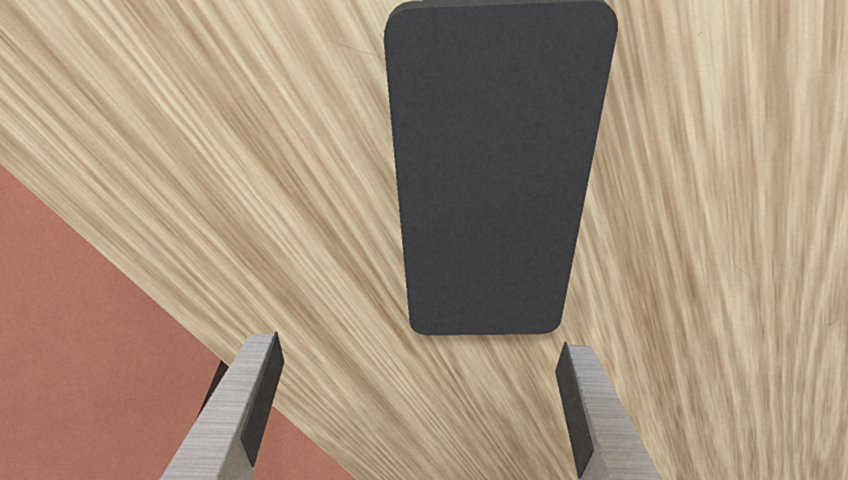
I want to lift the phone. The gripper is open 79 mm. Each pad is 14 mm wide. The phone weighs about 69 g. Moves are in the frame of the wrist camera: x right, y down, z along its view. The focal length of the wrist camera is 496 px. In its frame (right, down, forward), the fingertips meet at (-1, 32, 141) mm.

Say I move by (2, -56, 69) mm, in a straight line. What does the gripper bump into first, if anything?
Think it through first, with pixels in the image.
Path of the gripper's tip: (420, 351) to (426, 182)
Height above the table: 73 mm to -16 mm
After 65 mm, a finger hits the phone at (525, 233).
Answer: The phone
